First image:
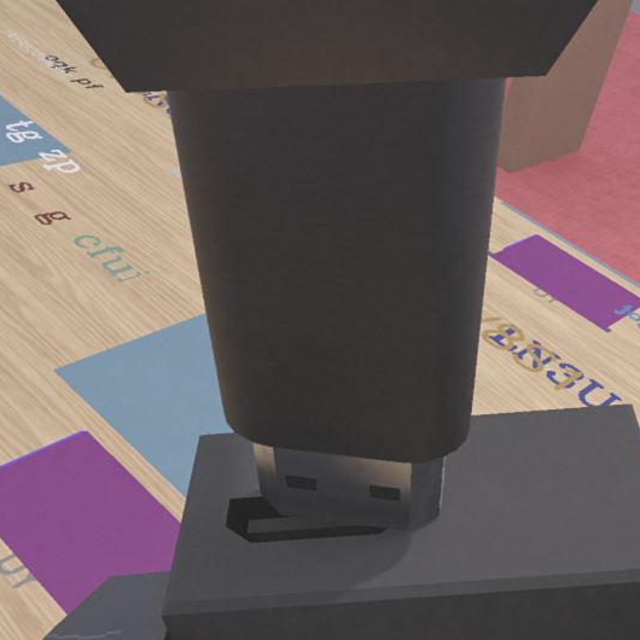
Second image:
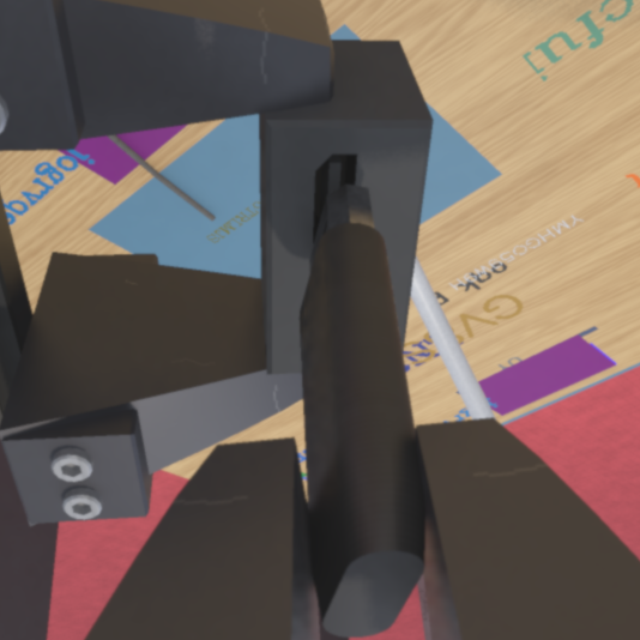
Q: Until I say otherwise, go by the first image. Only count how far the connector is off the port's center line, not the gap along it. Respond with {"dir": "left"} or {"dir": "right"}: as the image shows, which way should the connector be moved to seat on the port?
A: {"dir": "left"}
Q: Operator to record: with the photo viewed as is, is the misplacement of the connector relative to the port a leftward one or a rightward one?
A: Rightward
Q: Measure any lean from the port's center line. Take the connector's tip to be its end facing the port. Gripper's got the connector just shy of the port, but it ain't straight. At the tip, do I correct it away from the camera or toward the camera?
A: Toward
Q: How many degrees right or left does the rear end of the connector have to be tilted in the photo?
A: 5° left.
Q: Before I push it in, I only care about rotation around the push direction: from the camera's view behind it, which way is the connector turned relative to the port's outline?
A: Clockwise
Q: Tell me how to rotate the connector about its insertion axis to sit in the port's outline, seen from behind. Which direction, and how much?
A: Counterclockwise, 10 degrees
